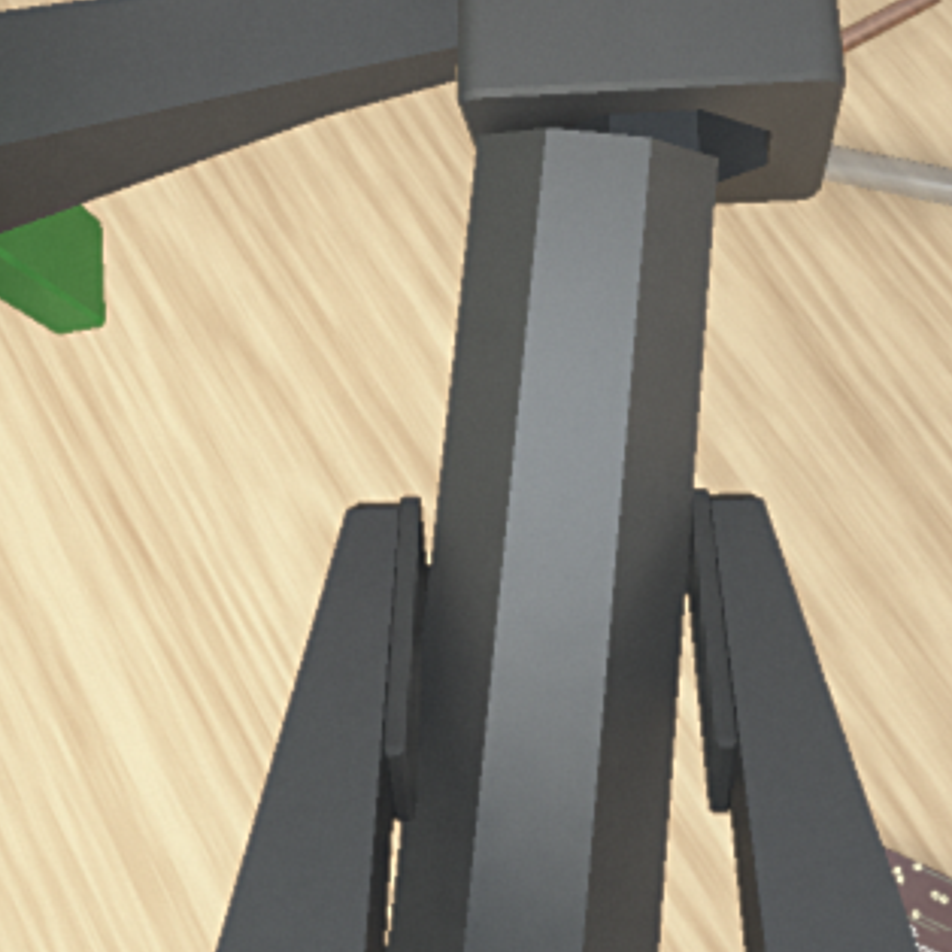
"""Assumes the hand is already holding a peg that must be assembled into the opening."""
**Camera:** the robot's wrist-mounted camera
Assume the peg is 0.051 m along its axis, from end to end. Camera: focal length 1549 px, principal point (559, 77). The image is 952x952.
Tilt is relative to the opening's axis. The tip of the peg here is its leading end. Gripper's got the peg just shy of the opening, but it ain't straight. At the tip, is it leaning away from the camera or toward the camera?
Toward
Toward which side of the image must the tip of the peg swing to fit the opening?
Left
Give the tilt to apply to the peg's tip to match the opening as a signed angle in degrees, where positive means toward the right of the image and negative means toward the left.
-7°
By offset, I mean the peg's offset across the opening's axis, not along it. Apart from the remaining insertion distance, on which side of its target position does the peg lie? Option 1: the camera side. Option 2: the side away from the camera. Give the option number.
1
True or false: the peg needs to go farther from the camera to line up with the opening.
True
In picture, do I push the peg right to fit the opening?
Yes
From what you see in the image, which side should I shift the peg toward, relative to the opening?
The right
